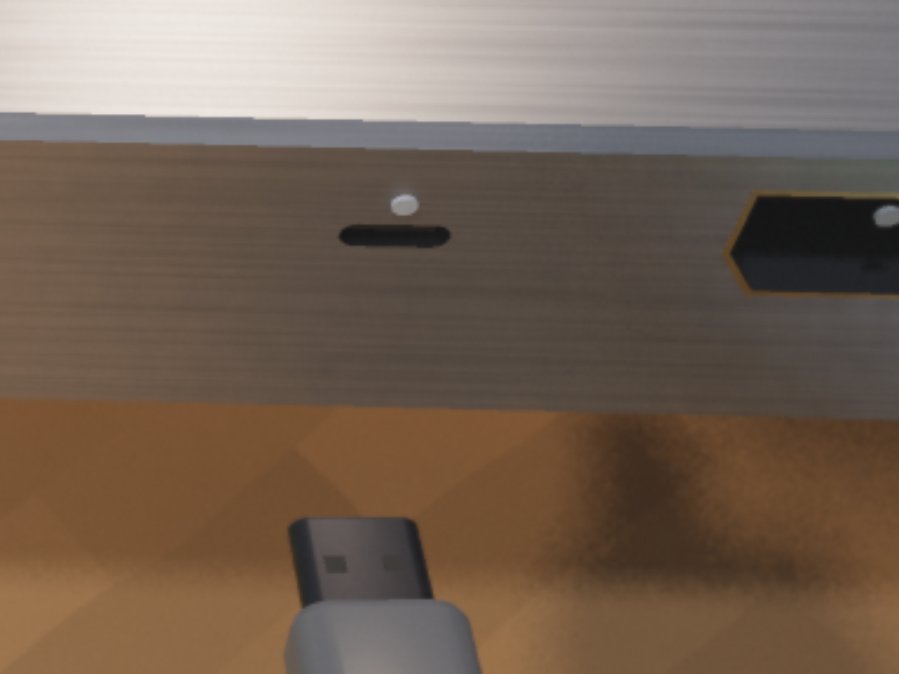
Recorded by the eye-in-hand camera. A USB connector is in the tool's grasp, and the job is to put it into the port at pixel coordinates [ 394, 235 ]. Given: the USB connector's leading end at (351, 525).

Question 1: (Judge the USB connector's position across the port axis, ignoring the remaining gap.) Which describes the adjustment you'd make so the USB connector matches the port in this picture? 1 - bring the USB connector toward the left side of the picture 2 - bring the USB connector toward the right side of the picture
2

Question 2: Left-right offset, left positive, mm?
6 mm

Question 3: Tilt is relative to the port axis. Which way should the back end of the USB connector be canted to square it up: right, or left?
It should be canted left.

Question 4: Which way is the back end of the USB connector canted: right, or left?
It's canted right.

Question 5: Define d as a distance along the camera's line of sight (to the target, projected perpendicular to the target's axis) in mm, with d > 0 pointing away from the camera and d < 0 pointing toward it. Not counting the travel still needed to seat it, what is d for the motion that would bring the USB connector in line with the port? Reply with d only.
13

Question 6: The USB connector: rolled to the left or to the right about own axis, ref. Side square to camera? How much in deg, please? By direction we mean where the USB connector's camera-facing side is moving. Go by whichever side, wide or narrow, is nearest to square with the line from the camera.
Right, 15°

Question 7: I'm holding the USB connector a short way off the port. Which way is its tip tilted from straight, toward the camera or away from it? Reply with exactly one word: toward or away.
away

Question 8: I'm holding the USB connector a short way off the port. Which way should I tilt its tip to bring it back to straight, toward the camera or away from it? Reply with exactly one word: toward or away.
toward
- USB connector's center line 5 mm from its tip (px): (367, 599)
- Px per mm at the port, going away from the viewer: 7.5
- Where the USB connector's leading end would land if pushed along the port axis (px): (291, 145)
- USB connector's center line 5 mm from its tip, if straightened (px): (363, 601)
